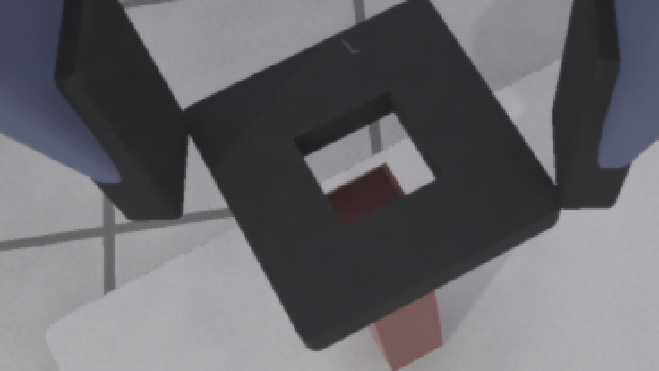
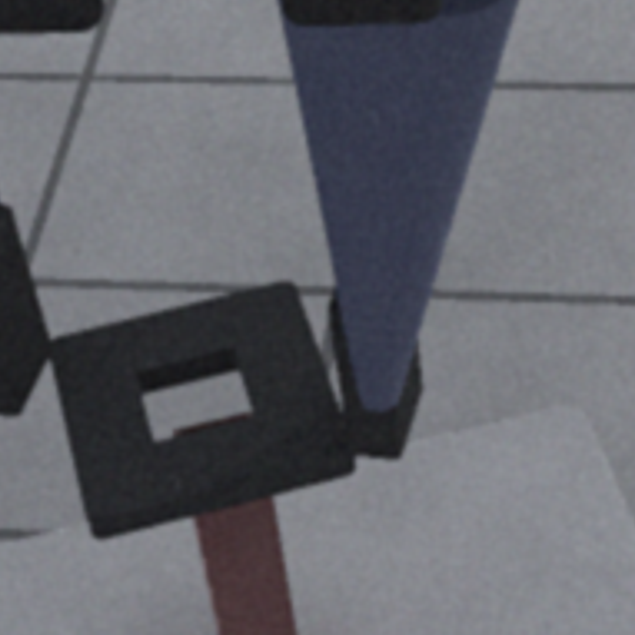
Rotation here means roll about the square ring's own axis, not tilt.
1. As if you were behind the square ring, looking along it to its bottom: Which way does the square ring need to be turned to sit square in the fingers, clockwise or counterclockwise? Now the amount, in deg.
28° clockwise
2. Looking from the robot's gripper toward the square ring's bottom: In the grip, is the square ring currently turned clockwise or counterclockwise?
Counterclockwise
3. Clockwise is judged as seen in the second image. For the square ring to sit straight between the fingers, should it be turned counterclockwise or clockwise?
Clockwise
